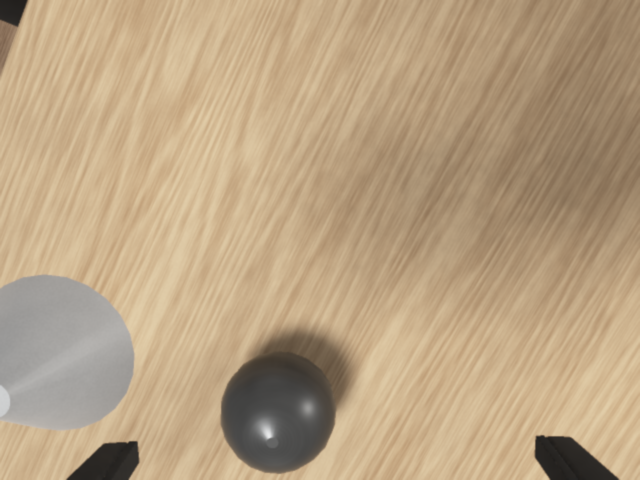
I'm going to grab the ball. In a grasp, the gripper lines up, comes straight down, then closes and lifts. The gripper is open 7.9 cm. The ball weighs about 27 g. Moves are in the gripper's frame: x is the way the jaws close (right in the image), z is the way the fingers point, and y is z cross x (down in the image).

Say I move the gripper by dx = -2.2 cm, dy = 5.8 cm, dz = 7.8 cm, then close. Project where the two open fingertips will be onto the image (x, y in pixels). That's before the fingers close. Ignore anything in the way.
[172, 472] and [384, 469]

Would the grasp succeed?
No.

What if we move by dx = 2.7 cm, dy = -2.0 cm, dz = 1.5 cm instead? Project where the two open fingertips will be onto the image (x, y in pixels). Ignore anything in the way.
[276, 327] and [633, 321]

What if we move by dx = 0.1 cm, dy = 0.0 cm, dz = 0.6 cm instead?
[155, 437] and [528, 431]
